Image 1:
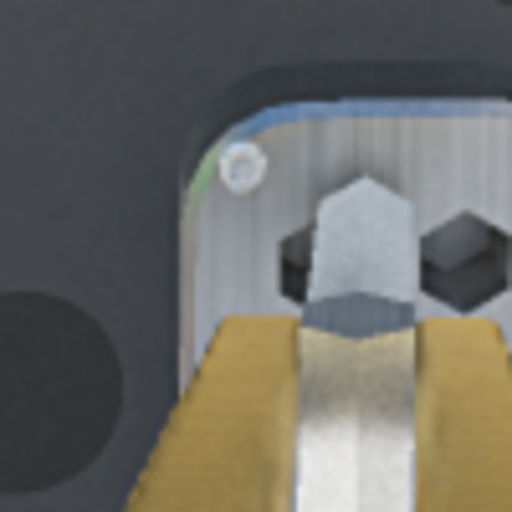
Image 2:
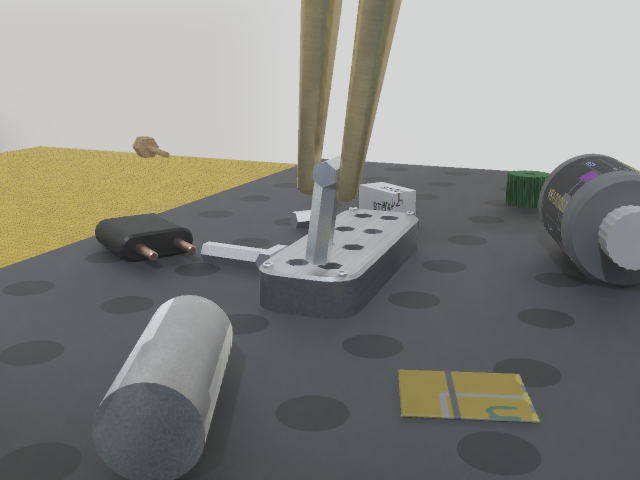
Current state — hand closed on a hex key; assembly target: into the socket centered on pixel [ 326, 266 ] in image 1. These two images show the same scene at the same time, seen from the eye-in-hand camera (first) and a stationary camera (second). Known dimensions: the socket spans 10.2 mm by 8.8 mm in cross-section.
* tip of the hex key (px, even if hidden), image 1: [365, 226]
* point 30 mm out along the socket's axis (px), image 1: [358, 399]
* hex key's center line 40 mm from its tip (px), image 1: [355, 407]
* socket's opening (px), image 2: [329, 265]
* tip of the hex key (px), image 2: [317, 261]
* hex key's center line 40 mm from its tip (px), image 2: [330, 159]
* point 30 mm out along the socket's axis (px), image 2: [330, 189]
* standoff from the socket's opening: 2.6 mm
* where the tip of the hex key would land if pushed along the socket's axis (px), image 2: [317, 268]
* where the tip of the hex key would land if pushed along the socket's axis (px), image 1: [362, 217]
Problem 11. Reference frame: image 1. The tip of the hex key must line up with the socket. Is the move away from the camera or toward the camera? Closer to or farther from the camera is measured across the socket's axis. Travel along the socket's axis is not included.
away
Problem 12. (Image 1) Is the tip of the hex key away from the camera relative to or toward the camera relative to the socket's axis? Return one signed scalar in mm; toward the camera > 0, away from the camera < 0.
3.4
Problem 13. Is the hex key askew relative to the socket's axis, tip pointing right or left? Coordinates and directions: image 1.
right
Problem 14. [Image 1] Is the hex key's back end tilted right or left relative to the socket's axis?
left
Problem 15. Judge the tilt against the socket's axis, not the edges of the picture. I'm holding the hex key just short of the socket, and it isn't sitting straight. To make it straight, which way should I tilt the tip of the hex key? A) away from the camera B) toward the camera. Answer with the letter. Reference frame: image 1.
B
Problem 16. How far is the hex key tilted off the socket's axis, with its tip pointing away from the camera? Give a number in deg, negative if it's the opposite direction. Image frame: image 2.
3
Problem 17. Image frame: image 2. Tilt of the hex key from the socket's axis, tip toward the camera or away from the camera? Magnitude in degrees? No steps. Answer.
away, 3°
